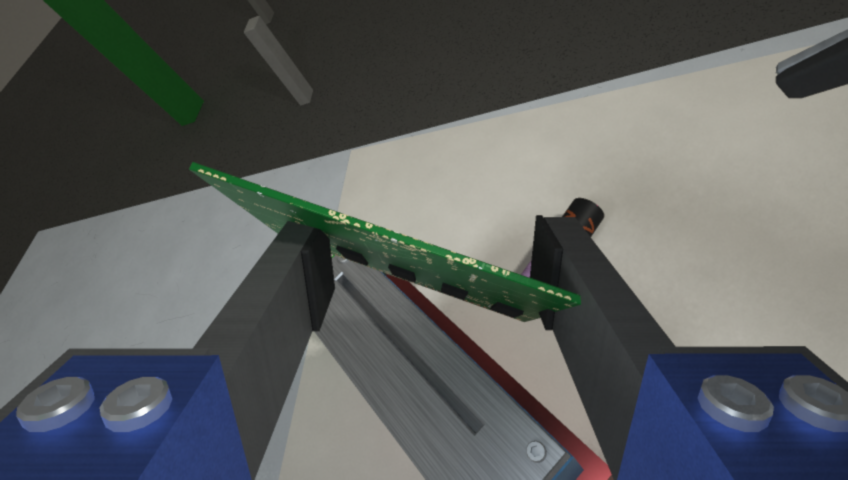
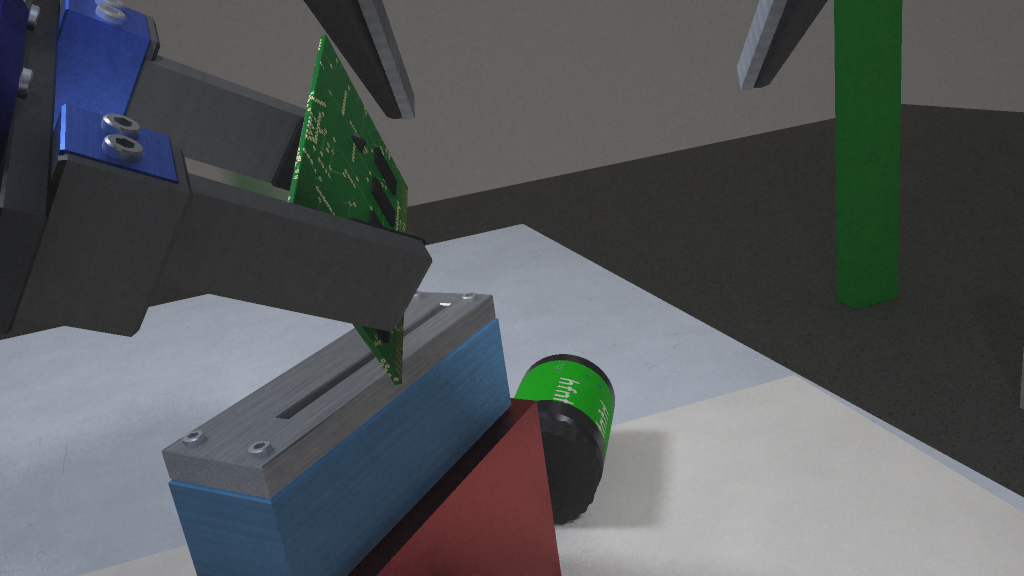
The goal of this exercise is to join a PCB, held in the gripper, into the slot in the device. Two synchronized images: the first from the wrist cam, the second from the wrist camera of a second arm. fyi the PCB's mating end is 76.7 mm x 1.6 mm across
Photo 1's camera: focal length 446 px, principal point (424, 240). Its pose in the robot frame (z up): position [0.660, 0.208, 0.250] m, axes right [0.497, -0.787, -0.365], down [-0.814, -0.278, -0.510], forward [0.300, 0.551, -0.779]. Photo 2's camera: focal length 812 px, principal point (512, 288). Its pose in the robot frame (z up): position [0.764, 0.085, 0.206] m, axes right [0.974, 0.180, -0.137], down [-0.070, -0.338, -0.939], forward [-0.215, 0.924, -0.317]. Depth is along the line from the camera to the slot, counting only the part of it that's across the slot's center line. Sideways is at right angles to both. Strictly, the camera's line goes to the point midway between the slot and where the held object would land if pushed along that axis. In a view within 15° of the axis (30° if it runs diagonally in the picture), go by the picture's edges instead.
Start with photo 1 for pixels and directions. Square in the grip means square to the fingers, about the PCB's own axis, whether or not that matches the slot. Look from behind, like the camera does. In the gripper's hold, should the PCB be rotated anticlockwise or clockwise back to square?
It should be rotated anticlockwise by 20 degrees.
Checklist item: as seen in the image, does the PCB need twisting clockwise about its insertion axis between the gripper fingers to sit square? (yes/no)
No
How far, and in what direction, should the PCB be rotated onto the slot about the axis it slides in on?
25 degrees clockwise
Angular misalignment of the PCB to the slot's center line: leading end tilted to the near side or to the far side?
far side
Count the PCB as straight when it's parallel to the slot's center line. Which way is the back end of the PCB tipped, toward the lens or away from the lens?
Toward the lens
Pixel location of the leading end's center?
(400, 275)
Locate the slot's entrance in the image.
(397, 340)
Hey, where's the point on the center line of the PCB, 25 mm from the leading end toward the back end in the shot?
(393, 259)
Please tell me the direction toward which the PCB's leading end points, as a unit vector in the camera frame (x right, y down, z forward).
[0.02, 0.23, 0.97]
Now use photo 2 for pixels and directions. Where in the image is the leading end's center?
(402, 274)
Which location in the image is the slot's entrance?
(375, 352)
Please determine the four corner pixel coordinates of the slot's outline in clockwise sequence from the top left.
(277, 416), (440, 303), (449, 304), (288, 418)
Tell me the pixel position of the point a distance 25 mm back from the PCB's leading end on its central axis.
(362, 206)
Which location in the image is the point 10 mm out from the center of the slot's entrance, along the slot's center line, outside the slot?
(368, 320)
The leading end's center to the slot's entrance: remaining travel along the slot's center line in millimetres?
24.3 mm
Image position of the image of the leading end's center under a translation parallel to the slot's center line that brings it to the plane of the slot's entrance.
(418, 356)
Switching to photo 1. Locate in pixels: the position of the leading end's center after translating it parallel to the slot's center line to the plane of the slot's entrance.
(429, 307)
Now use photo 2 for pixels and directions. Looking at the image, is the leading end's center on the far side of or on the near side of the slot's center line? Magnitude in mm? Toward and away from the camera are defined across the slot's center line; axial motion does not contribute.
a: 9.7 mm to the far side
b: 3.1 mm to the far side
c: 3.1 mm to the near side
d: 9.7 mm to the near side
d
